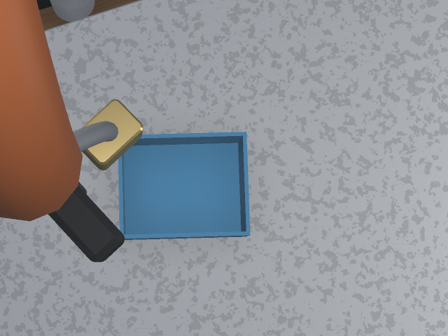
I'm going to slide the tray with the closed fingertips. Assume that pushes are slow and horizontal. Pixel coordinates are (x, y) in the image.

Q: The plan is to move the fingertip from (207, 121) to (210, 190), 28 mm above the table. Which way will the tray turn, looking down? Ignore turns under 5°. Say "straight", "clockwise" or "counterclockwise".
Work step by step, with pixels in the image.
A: In the image, it goes mostly down.
The center of mass is at (182, 187).
The push's line passes right of the center of mass.
Pushing down, right of the center of mass, turns it clockwise.
Answer: clockwise
